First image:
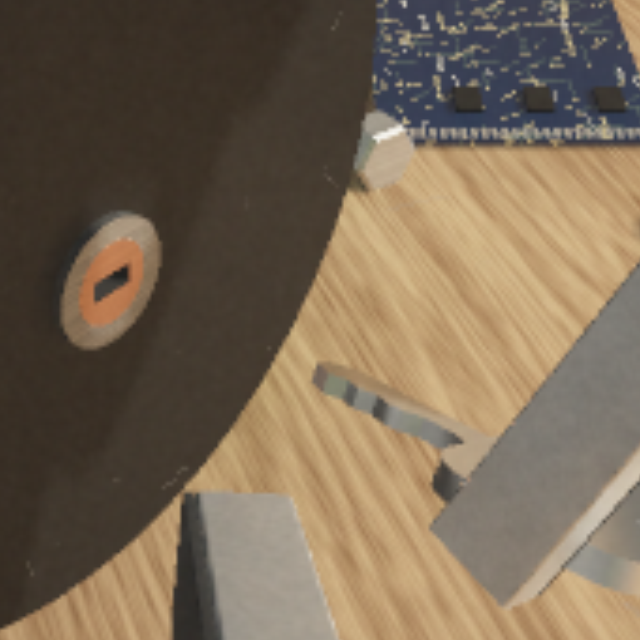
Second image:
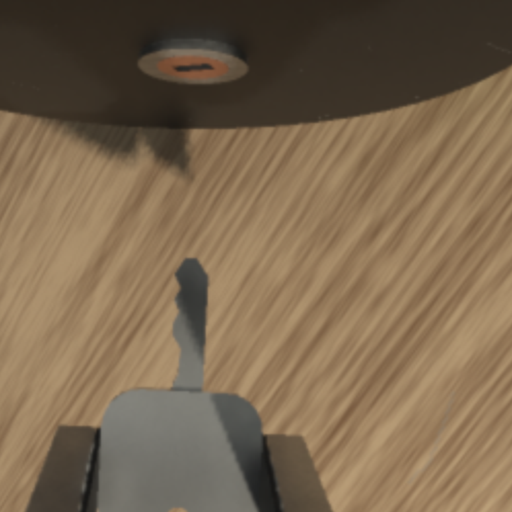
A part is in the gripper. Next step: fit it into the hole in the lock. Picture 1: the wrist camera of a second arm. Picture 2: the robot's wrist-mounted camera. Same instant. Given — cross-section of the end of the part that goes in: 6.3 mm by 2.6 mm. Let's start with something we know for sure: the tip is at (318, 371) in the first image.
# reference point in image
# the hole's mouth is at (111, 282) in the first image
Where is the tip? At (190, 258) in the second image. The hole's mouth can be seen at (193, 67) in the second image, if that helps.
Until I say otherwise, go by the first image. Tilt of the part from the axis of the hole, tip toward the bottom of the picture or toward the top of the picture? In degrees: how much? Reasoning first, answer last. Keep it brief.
Tip at (318, 371)
30 mm back along its center line: (531, 480)
If it were straight, that would be at (532, 479)
The difference has a component of 1.8 px toward the bottom of the picture
At about 8.98 px/mm, that's 1.8 / 8.98 = 0.2 mm
Its tail end leans asin(0.2 / 30) = 0° that way
Answer: 0°
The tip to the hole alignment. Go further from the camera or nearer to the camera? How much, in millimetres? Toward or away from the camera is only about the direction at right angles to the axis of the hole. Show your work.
The first image: tip at (318, 371), hole at (111, 282)
The second image: tip at (190, 258), hole at (193, 67)
Let g be the gap along the axis, d the offset away from the first image's camera, and s the offset downward in the first image
s ≈ -1.9 mm
In the first image it looks 27.1 mm out along the axis: 0.82 g + 0.57 d = 27.1
In the second image it looks 1.1 mm across the axis (right is positive): 0.93 d - 0.36 s = 1.1
Solving: g = 32.7 mm, d = 0.4 mm
Answer: nearer, 0.4 mm
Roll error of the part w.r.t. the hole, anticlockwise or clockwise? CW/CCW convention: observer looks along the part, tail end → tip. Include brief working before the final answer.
Across its tip, its midline runs from (315, 380) to (321, 361)
Matched to the hole, that would run from (318, 379) to (319, 362)
So it's rolled about 24° clockwise
Answer: clockwise
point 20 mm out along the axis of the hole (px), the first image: (228, 343)
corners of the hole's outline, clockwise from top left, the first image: (93, 284), (129, 261), (130, 281), (94, 304)
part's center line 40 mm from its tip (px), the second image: (178, 487)
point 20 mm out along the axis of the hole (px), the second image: (187, 184)
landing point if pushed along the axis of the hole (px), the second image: (199, 64)
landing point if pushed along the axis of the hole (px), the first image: (120, 270)
